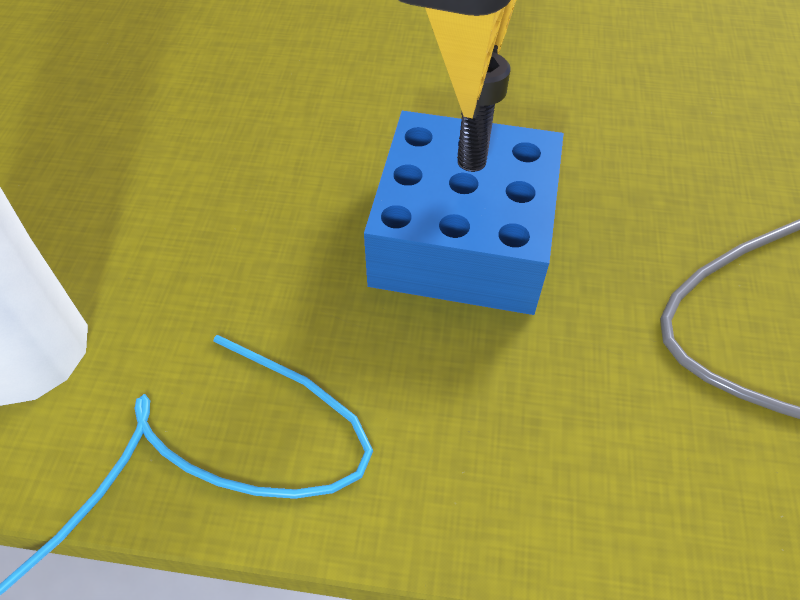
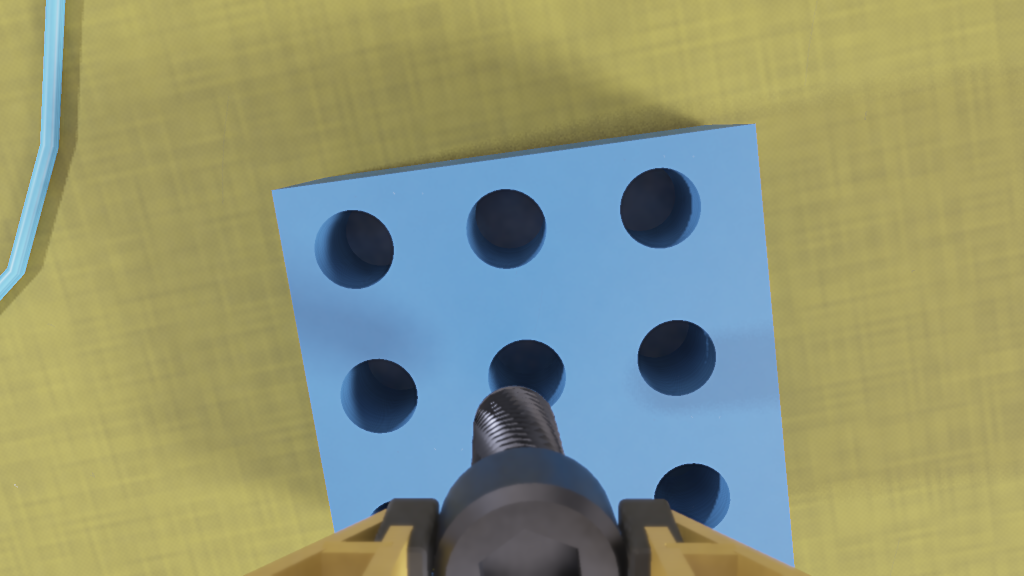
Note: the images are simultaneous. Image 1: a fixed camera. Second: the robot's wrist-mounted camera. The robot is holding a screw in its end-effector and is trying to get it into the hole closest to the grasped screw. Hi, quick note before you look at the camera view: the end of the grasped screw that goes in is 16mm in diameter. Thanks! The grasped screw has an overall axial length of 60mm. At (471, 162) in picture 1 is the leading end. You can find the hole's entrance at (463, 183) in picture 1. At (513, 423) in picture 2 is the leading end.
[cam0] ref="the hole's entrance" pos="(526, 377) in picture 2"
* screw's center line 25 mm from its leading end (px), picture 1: (476, 124)
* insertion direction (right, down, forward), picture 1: [0.00, 0.57, 0.82]
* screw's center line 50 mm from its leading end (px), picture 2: (527, 545)
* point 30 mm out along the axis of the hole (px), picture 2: (526, 424)
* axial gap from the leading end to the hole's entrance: 19 mm
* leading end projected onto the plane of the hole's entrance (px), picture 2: (515, 393)
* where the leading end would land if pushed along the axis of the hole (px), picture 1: (468, 187)
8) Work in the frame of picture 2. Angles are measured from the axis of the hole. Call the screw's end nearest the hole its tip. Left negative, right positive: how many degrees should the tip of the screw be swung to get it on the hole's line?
3.1°
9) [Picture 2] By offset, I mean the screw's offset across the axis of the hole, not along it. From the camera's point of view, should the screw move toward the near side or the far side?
Toward the near side.
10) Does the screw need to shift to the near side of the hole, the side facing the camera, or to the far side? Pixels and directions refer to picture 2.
near
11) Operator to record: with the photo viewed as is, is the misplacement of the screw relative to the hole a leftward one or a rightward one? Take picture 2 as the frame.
Leftward
